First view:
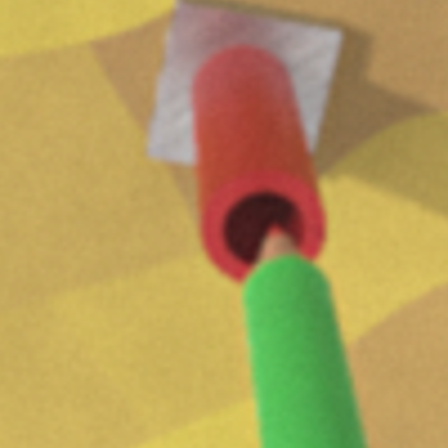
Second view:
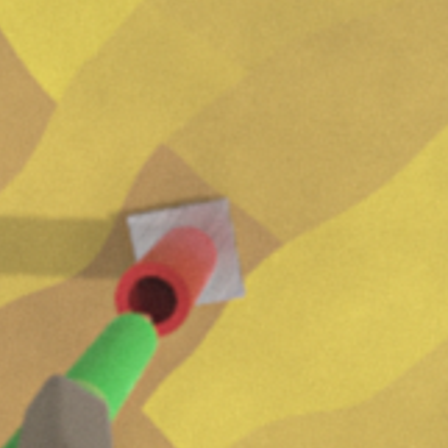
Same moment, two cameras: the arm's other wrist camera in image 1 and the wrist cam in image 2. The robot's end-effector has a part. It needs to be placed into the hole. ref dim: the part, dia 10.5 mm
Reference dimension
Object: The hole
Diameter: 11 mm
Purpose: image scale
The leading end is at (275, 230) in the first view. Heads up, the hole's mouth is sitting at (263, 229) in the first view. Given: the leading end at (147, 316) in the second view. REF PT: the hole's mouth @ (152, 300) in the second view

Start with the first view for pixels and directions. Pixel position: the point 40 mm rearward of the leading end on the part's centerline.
(303, 386)
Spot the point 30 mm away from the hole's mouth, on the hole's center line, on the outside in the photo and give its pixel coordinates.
(281, 337)
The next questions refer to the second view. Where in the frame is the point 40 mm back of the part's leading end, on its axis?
(107, 370)
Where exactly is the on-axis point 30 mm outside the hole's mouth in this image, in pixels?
(125, 335)
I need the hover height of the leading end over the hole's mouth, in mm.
5 mm
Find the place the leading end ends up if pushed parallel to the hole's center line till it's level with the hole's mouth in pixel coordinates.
(151, 311)
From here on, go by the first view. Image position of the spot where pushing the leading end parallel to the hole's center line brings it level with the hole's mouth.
(272, 214)
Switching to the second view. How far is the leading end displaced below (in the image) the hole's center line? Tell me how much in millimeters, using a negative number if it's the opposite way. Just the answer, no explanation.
+2
